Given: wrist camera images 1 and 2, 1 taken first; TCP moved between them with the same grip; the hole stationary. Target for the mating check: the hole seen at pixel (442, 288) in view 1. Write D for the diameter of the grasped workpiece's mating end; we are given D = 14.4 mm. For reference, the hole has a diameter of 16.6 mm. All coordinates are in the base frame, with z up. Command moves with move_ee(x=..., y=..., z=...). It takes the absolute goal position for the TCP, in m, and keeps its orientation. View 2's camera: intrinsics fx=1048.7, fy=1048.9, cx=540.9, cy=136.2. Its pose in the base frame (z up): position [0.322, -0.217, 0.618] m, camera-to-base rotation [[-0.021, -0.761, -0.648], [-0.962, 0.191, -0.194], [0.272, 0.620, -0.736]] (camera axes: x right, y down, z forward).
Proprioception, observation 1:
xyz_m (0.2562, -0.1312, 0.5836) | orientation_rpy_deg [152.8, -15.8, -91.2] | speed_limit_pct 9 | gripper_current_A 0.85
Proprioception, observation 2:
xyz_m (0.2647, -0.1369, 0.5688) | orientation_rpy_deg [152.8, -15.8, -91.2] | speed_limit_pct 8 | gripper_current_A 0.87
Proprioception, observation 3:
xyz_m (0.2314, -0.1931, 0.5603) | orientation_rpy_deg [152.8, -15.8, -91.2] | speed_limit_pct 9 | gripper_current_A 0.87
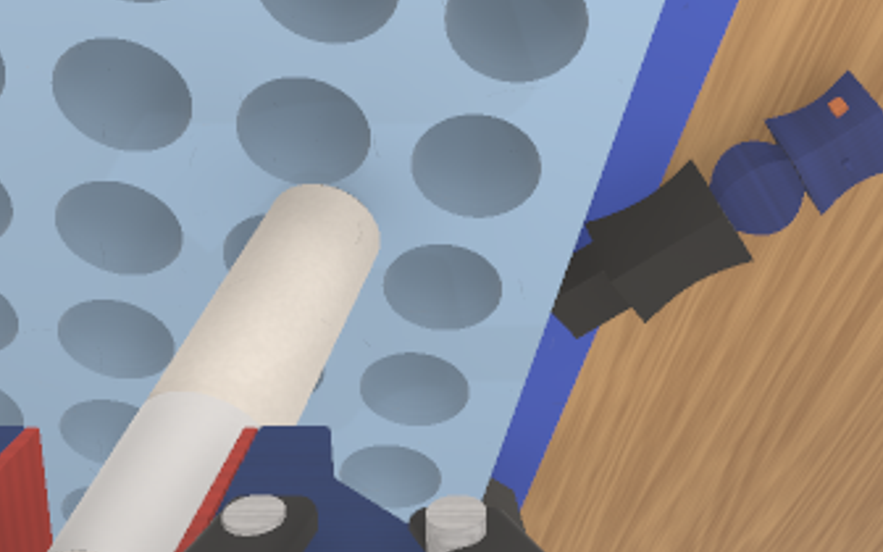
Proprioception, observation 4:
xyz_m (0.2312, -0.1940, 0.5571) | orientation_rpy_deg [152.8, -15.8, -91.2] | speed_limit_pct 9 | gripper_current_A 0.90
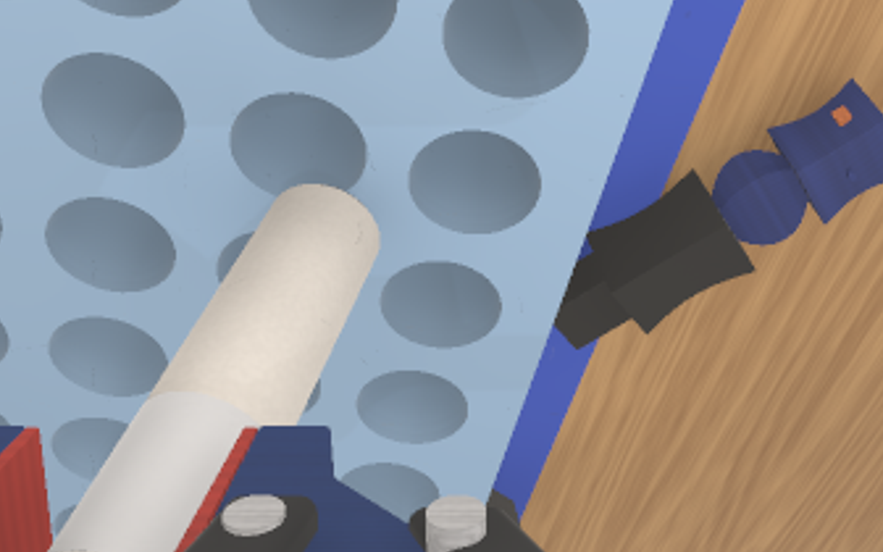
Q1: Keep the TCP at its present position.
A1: move_ee(x=0.2312, y=-0.1940, z=0.5571)

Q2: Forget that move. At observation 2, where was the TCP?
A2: (0.2647, -0.1369, 0.5688)

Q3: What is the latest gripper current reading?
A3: 0.90 A
